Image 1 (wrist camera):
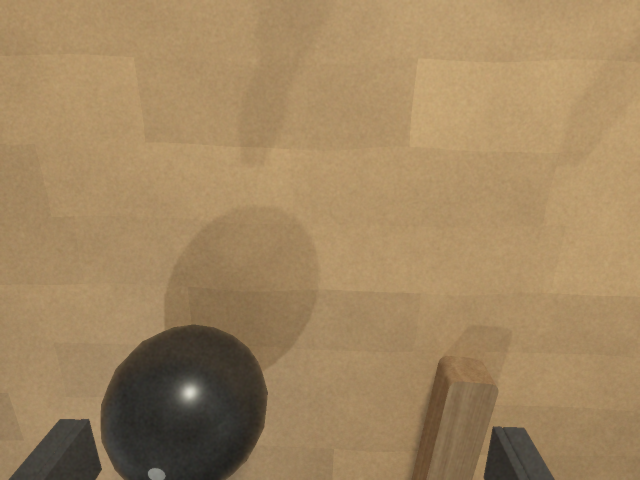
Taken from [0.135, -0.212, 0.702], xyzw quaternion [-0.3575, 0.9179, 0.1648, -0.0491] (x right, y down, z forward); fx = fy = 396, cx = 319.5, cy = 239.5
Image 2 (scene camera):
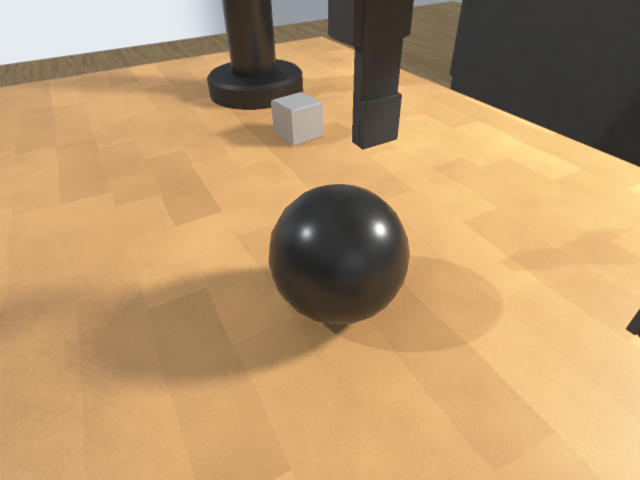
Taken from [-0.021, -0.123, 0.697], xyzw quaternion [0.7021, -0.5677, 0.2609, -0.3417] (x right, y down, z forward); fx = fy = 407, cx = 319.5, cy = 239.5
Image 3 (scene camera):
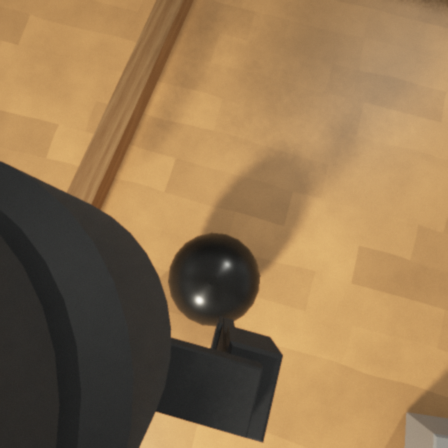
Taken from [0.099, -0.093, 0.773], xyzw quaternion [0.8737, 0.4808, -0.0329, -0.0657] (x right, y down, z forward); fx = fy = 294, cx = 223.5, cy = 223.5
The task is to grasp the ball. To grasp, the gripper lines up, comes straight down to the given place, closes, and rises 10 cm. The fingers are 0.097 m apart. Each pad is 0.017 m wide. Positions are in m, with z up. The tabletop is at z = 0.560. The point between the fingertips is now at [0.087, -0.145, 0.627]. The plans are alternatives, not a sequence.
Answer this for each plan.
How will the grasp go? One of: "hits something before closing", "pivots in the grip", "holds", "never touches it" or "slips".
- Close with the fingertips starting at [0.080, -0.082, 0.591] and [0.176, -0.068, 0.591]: hits something before closing
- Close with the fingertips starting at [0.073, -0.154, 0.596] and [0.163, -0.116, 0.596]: never touches it
